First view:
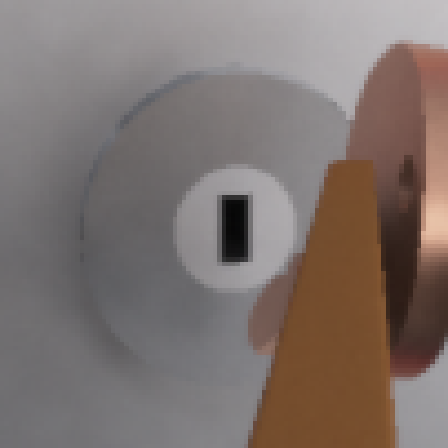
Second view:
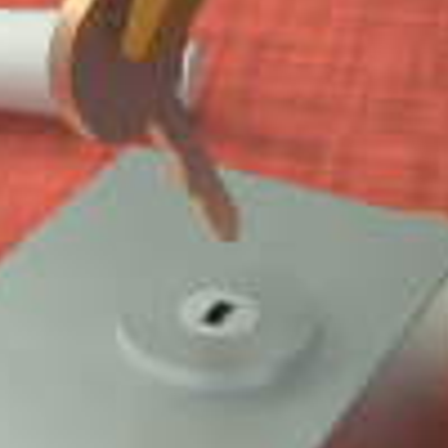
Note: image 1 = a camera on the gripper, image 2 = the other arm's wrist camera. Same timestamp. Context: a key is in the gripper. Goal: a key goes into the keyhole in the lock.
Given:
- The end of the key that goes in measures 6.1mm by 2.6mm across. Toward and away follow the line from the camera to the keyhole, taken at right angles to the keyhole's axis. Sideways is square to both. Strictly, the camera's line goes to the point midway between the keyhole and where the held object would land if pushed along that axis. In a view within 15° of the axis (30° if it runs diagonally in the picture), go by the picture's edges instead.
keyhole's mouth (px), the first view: [235, 228]
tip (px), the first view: [262, 326]
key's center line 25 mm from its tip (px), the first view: [332, 266]
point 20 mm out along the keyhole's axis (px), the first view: [259, 293]
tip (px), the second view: [229, 238]
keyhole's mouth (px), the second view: [218, 313]
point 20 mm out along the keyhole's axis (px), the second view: [220, 198]
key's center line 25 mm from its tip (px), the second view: [172, 139]
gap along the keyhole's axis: 9 mm
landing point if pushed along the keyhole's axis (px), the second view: [228, 289]
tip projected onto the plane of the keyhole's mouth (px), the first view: [251, 295]
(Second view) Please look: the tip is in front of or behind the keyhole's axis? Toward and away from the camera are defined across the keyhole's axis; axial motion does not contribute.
behind
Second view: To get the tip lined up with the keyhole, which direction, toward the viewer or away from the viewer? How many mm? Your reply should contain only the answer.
7 mm toward
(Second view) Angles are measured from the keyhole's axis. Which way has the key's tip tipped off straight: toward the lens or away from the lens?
Away from the lens, by 23°.
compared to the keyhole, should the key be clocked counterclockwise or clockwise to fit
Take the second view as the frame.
counterclockwise
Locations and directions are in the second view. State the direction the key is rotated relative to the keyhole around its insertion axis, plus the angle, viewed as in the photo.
clockwise, 9°
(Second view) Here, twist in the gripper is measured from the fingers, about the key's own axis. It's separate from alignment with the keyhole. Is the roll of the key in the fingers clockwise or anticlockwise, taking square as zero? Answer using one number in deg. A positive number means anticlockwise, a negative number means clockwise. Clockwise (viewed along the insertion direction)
-3
